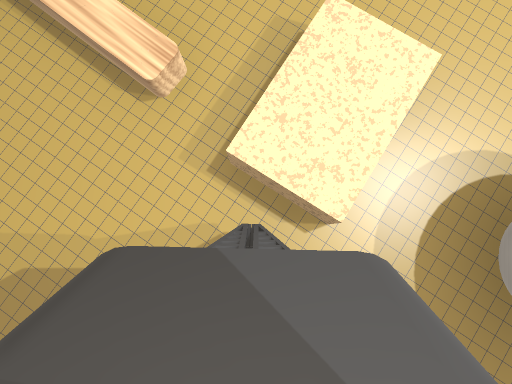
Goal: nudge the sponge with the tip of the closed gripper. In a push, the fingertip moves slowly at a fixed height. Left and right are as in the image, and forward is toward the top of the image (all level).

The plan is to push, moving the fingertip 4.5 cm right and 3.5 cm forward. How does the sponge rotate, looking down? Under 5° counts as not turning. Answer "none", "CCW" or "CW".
CCW

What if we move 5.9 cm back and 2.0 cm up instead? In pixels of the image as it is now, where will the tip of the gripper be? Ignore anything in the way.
[249, 381]
